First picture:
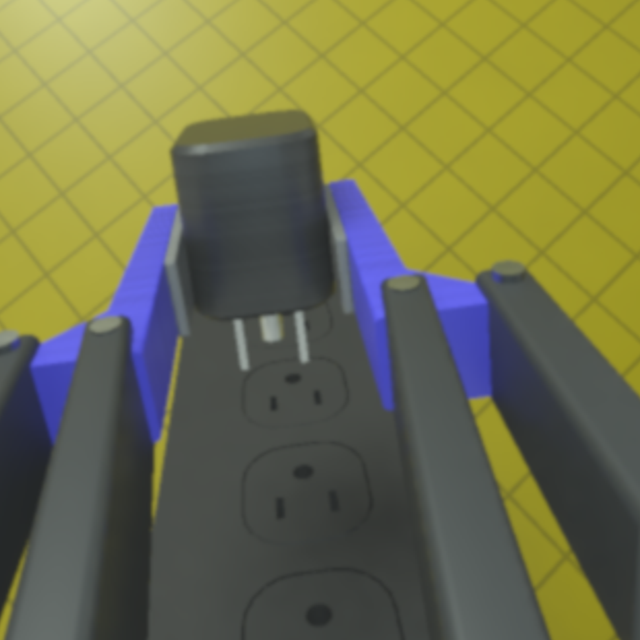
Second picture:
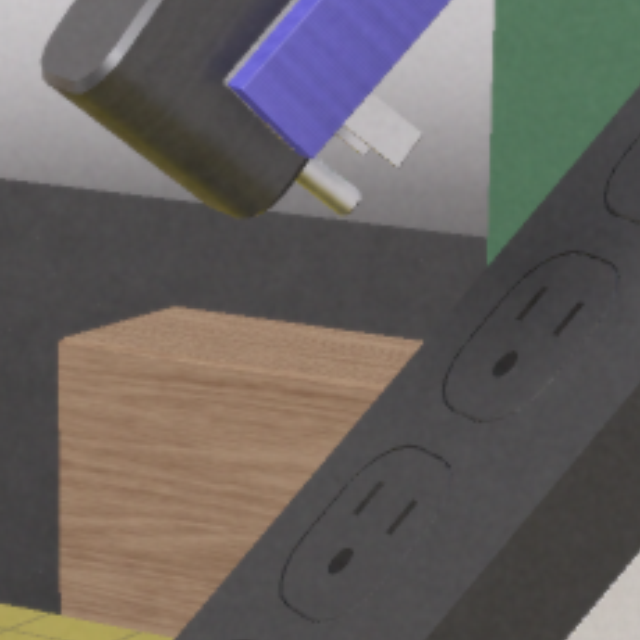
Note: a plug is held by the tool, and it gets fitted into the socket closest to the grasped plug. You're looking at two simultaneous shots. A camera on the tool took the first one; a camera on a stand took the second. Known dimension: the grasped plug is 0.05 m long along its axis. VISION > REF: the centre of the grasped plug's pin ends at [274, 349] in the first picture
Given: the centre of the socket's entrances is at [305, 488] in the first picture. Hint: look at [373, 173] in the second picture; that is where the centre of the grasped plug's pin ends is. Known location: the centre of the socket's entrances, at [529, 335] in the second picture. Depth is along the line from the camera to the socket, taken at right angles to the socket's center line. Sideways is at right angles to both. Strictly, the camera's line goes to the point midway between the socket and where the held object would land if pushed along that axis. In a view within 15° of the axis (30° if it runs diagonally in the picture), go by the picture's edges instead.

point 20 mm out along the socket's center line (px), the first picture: [294, 420]
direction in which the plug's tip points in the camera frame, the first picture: [0.13, 0.96, 0.25]
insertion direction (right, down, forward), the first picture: [0.14, 0.93, 0.35]
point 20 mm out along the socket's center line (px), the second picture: [448, 255]
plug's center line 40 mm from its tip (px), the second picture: [178, 19]
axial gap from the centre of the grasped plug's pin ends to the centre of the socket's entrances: 39.7 mm
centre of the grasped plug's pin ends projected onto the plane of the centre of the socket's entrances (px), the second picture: [537, 336]
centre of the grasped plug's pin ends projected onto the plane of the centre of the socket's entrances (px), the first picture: [296, 491]
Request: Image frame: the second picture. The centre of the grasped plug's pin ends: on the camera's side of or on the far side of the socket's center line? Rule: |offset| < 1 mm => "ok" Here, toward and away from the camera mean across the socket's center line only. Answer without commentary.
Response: camera's side
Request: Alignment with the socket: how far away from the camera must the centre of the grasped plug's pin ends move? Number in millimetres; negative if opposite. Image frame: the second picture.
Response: 2.0
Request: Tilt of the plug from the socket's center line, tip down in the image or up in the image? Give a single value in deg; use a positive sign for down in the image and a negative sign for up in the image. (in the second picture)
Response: -6
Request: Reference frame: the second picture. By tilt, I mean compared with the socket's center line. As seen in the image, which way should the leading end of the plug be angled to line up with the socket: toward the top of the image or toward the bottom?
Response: bottom
